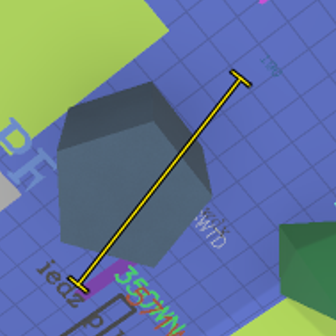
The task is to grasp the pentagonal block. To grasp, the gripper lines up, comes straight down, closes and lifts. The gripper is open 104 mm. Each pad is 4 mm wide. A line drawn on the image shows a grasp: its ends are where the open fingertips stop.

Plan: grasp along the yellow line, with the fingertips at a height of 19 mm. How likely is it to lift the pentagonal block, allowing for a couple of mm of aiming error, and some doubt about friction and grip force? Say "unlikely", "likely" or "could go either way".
likely
